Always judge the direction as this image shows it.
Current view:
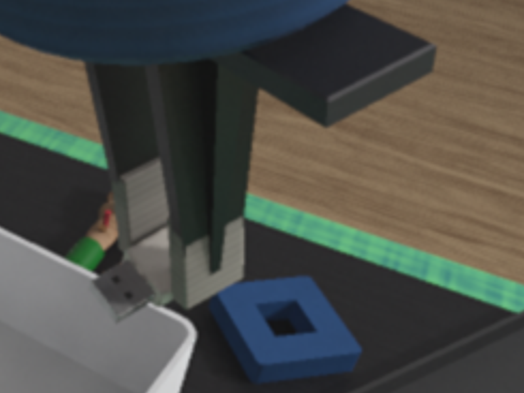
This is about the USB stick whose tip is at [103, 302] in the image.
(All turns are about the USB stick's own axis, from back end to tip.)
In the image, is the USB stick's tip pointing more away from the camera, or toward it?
Toward

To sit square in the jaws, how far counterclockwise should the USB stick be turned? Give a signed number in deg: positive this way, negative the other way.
20.9

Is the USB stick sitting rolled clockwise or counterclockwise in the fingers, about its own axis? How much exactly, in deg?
20.9° clockwise
